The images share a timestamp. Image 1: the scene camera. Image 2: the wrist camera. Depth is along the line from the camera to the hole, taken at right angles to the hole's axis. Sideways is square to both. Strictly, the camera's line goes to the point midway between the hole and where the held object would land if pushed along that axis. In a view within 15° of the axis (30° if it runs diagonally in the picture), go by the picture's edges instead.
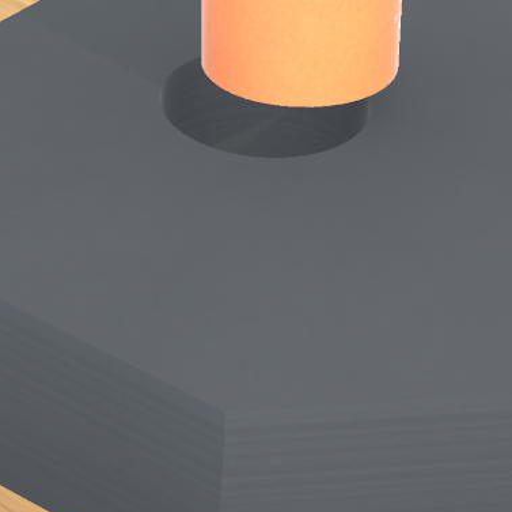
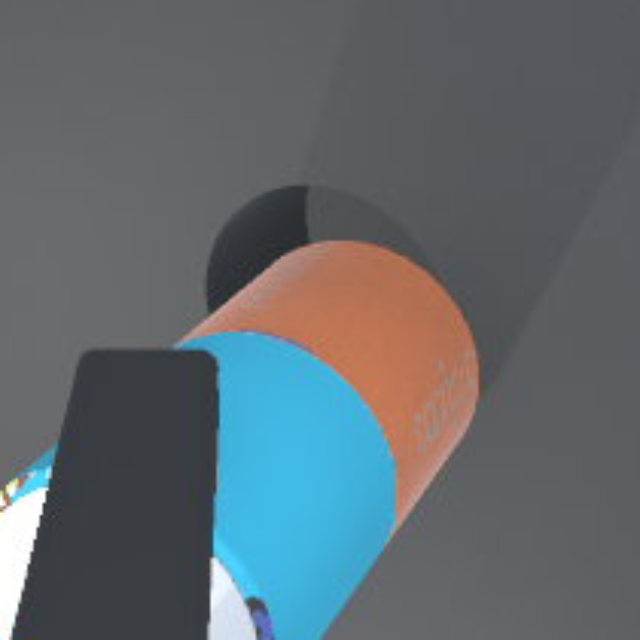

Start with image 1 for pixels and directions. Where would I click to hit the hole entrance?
(265, 100)
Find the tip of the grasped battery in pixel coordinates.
(299, 65)
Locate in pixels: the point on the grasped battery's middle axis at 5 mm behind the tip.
(300, 30)
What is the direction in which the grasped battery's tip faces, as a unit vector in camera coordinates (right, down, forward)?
[-0.04, 0.84, 0.53]
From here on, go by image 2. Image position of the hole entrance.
(324, 317)
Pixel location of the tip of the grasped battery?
(355, 364)
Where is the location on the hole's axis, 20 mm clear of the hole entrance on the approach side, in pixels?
(233, 405)
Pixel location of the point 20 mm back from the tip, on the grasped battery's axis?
(276, 450)
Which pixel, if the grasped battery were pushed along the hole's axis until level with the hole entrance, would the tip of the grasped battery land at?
(369, 349)
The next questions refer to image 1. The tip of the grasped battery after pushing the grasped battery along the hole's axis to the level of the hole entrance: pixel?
(298, 88)
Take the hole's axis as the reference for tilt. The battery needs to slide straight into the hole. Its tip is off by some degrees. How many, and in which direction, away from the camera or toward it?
4 degrees, toward the camera.
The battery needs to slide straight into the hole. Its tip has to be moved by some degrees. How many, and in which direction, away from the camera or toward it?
4 degrees, away from the camera.
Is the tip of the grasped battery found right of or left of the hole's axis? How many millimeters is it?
4.2 mm right
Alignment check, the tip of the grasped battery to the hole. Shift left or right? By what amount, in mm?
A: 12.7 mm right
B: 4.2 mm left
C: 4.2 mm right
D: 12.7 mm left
B
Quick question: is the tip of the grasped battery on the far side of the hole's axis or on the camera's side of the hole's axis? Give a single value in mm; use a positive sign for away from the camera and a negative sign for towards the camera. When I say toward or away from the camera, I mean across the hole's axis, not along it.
3.9
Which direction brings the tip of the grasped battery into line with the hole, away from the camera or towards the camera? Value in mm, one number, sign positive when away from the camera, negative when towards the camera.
-3.9
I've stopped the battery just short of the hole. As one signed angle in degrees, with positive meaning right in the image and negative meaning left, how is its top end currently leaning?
-2°
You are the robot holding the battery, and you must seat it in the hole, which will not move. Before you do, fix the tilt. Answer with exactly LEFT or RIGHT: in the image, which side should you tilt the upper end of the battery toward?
RIGHT
